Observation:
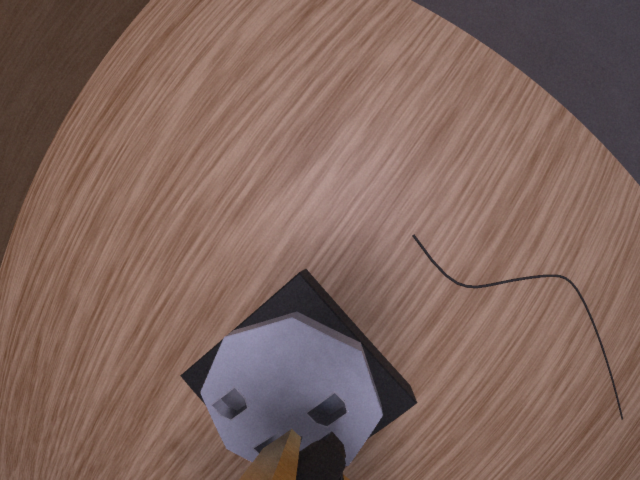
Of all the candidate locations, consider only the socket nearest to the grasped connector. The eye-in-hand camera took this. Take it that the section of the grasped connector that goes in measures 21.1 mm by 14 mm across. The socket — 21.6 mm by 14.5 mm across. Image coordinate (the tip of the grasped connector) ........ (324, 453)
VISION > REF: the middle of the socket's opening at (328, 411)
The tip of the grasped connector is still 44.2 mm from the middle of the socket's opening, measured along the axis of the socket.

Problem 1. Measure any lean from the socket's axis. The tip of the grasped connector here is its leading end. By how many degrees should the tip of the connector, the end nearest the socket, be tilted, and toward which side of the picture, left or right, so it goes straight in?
12° to the left

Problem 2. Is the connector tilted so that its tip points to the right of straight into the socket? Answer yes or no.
yes

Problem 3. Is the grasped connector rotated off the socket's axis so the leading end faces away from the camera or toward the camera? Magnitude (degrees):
10° away

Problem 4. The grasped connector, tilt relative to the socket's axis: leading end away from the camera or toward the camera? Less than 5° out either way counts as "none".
away

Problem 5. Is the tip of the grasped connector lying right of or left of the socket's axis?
right
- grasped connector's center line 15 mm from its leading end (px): (315, 466)
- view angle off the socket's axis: 28°
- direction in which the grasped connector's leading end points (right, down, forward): [0.27, 0.21, 0.94]
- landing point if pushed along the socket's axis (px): (330, 411)
